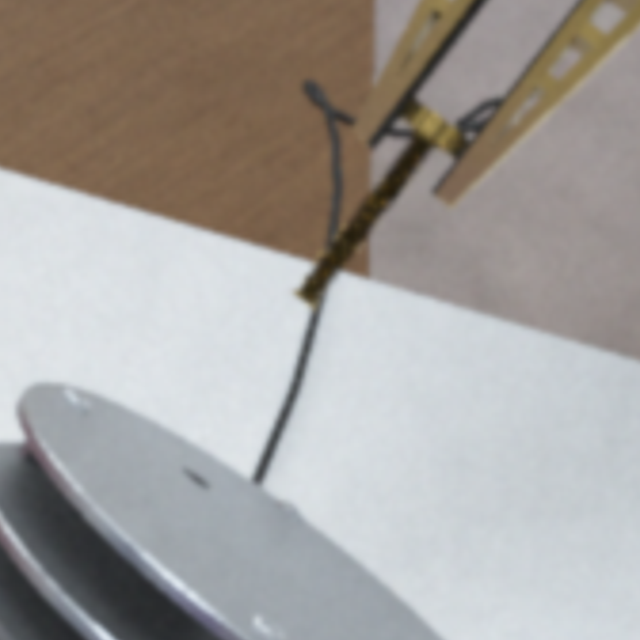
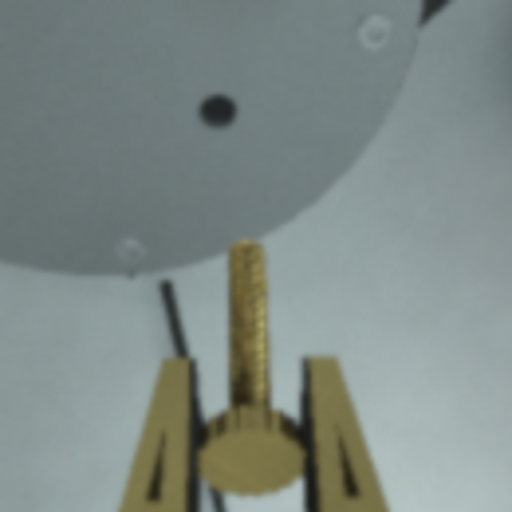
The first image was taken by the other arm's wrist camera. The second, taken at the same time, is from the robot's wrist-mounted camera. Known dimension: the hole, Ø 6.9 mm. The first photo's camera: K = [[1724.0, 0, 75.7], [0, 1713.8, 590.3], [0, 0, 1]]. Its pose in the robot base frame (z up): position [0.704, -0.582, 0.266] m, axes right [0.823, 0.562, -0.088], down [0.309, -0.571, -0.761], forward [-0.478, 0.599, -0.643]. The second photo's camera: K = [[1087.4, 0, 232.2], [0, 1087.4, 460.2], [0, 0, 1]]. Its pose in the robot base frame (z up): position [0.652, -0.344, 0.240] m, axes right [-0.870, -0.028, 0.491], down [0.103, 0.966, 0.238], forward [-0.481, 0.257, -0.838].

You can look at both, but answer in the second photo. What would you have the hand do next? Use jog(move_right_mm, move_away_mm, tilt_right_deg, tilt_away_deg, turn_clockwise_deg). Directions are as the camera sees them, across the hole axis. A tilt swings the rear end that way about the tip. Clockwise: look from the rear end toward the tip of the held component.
jog(-4.1, 1.4, 0, 0, 0)
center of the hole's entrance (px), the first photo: (196, 478)
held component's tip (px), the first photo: (303, 301)
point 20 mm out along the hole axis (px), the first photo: (257, 397)
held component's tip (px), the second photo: (246, 253)
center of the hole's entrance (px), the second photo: (218, 111)
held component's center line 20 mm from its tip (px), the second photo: (248, 348)
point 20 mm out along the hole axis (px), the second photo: (219, 181)
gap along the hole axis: 39.9 mm
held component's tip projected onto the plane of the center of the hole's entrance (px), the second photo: (241, 104)
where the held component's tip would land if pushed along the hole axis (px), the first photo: (178, 467)
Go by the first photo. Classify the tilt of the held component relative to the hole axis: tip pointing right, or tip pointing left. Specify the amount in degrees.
0.5° left
